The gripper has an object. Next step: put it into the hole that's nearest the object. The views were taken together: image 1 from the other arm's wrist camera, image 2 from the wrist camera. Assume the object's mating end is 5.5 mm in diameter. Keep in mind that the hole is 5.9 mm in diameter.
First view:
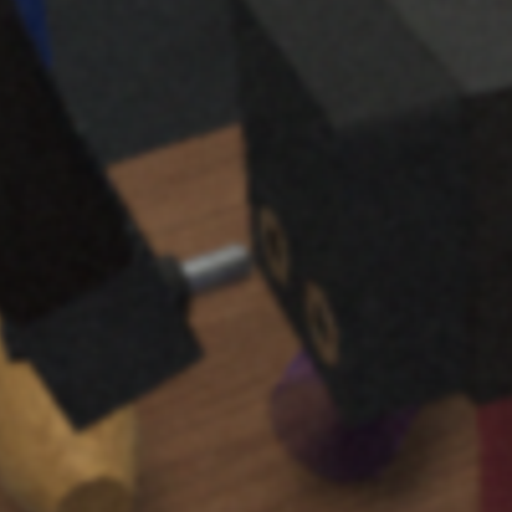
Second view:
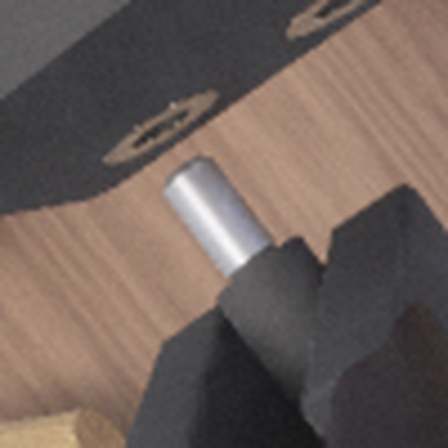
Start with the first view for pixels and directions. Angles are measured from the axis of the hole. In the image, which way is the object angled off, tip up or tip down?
Tip up
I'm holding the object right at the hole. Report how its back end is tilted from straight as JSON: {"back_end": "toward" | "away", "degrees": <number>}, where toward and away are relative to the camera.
{"back_end": "toward", "degrees": 4.2}
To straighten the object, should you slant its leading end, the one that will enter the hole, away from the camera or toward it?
toward
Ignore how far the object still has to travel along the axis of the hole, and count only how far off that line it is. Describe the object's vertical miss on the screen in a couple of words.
Too far down
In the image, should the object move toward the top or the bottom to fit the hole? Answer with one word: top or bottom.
top
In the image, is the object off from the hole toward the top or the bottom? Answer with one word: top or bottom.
bottom
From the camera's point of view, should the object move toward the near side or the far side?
Toward the near side.
